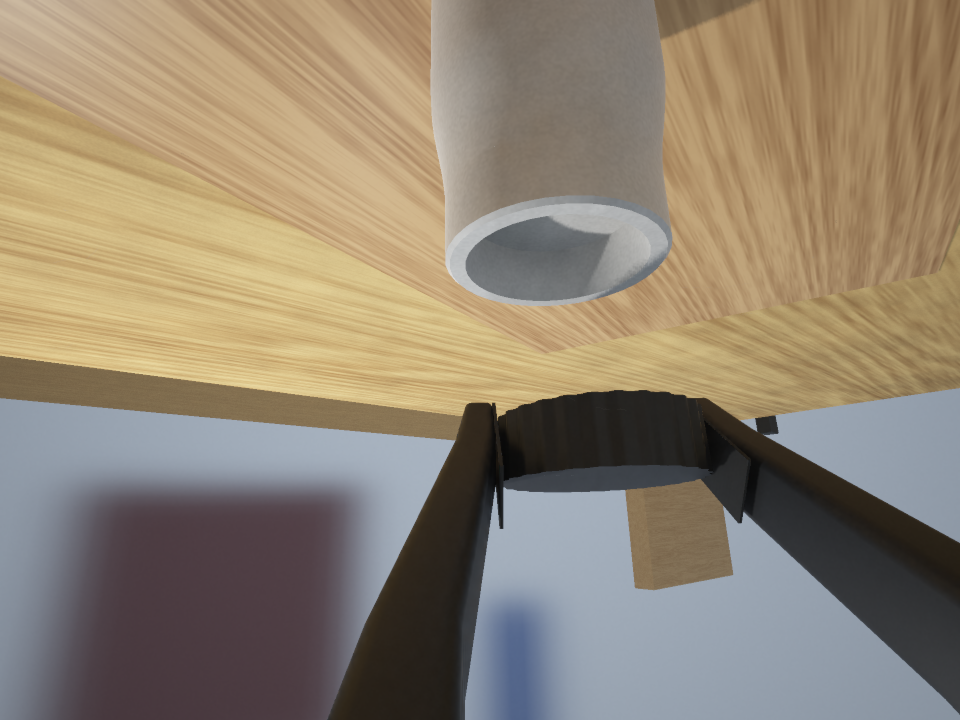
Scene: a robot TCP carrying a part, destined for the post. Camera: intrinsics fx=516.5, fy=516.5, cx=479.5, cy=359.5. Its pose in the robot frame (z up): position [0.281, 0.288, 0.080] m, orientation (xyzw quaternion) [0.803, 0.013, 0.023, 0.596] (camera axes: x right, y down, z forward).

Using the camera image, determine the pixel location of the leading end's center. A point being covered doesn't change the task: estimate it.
(594, 418)
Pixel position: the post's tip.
(555, 264)
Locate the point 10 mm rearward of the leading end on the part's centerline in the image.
(599, 460)
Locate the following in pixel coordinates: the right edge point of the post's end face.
(666, 252)
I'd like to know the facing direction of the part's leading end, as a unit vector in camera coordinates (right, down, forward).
[-0.03, -0.94, 0.35]
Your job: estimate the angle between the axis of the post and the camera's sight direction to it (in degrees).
63 deg
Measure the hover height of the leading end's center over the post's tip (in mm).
22.7 mm
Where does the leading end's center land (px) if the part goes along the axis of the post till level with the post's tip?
(587, 330)
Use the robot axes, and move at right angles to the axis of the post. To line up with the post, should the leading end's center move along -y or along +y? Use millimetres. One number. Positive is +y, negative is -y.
35.5
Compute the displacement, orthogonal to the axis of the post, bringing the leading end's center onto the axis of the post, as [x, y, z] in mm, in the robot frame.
[-14.8, 35.5, 0.0]
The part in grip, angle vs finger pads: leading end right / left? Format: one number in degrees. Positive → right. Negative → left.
0
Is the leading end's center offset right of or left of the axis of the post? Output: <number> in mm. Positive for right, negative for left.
5.5
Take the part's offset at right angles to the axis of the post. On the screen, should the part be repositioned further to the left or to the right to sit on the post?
It should be repositioned further to the left.
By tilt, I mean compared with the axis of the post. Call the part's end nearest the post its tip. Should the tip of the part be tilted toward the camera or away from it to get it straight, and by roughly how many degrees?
Toward the camera, 3°
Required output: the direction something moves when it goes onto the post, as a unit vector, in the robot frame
[0.00, 0.00, -1.00]
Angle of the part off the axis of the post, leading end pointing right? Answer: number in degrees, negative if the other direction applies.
-1
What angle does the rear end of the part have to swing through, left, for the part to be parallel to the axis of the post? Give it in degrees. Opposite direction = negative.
1
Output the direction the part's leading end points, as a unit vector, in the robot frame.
[-0.01, -0.06, -1.00]
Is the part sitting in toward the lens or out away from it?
out
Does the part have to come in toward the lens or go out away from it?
in
